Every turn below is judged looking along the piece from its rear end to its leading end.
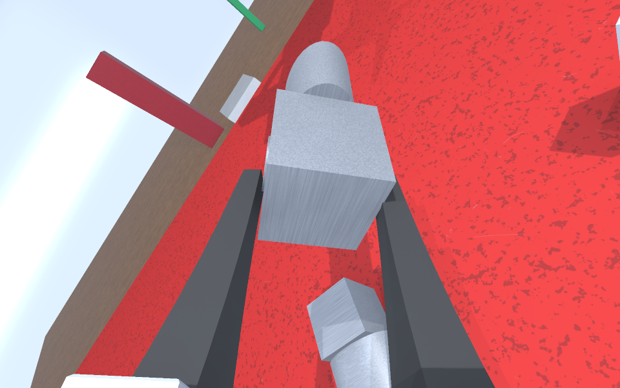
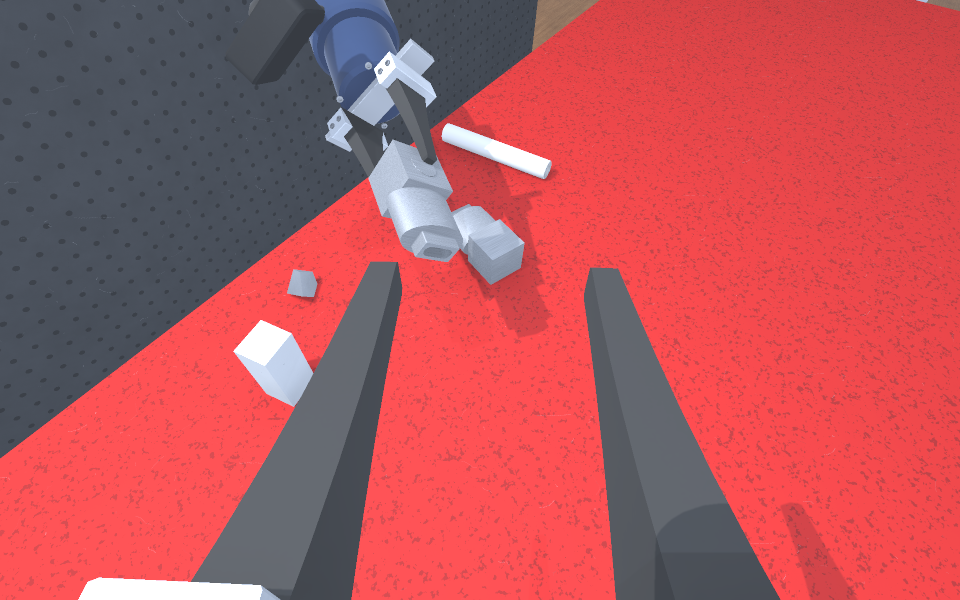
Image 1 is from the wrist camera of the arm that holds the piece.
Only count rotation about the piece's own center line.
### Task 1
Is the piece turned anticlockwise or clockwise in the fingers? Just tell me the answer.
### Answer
clockwise
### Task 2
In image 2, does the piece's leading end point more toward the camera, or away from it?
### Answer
toward
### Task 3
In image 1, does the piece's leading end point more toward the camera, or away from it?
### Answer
away
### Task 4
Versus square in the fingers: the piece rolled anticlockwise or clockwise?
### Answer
clockwise
